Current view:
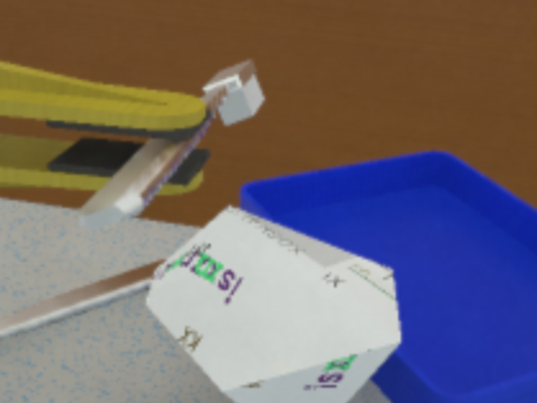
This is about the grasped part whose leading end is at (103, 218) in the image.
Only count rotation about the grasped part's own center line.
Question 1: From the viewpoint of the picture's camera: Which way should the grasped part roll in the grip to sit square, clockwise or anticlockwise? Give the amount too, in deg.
26° clockwise
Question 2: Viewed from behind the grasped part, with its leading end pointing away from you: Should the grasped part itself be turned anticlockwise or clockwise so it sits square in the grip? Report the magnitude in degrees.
26° anticlockwise
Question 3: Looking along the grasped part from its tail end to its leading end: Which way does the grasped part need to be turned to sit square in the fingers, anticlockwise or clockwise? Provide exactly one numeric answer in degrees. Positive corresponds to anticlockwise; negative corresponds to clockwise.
26
